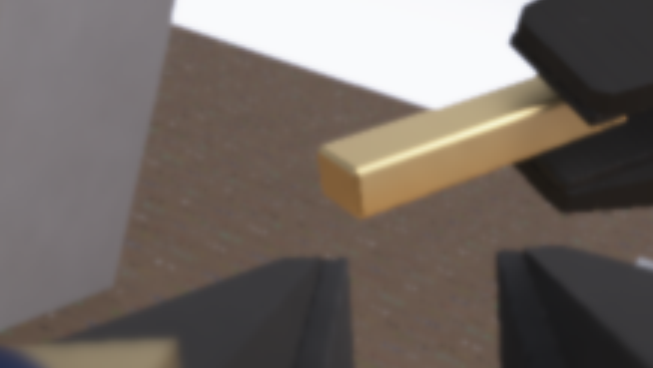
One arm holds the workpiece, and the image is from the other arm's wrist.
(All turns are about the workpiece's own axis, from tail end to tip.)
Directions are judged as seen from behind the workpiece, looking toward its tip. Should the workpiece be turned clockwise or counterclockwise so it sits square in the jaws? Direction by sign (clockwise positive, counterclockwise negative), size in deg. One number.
-23
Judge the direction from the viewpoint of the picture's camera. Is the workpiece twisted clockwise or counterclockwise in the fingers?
counterclockwise
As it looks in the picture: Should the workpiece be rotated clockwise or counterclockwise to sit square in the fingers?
clockwise
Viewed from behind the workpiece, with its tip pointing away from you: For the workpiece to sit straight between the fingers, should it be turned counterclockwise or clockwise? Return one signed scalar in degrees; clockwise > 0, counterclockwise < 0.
-23
